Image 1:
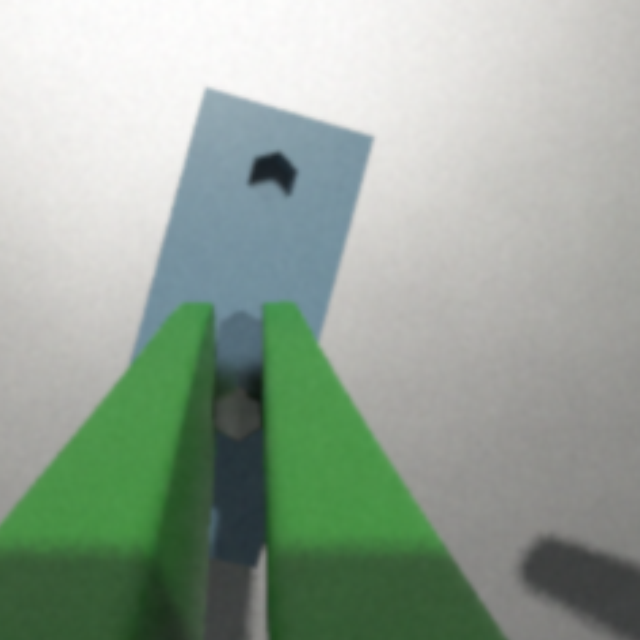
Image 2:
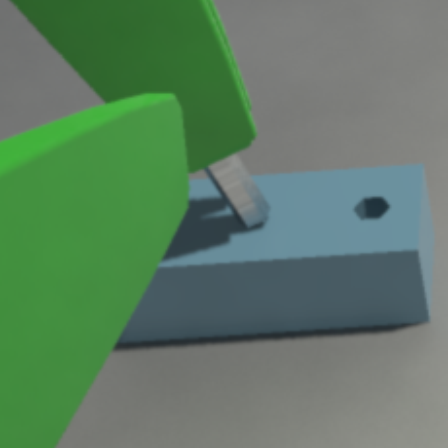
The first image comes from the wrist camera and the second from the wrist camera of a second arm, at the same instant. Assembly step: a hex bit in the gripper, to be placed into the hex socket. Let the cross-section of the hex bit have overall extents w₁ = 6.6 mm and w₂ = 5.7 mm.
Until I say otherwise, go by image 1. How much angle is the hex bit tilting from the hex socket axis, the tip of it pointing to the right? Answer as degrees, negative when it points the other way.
5

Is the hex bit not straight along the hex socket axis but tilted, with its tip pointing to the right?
Yes
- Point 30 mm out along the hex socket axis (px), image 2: [346, 81]

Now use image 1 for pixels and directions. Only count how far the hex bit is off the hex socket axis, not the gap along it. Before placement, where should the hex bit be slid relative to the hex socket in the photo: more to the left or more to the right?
It should be slid more to the right.

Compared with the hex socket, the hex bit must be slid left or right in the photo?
Right
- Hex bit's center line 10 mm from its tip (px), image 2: [231, 178]
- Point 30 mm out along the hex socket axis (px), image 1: [302, 149]

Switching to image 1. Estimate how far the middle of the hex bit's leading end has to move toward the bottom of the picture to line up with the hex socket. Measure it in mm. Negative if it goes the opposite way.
-21.6

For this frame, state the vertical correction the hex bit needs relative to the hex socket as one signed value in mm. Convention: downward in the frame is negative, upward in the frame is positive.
+21.6 mm

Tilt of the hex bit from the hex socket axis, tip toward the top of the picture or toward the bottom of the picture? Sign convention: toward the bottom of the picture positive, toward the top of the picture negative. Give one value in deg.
-14

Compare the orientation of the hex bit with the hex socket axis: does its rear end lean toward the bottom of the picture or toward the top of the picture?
Down
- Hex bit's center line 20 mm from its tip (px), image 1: [239, 377]
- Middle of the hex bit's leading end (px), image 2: [256, 217]
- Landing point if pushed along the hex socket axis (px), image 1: [240, 331]
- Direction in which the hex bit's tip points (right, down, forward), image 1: [-0.01, -0.30, 0.96]
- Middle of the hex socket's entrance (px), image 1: [272, 176]
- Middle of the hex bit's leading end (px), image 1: [241, 331]

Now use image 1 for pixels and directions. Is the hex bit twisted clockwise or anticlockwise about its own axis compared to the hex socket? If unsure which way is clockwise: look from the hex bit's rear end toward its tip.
Anticlockwise

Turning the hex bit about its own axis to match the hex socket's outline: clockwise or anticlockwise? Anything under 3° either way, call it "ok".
Clockwise
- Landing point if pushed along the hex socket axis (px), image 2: [257, 220]
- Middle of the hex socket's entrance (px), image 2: [371, 208]

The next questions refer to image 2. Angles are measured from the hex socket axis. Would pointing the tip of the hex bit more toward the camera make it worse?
Yes

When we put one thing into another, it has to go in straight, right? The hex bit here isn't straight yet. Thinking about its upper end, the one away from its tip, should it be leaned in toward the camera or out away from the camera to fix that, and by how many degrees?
In toward the camera, 6 degrees.
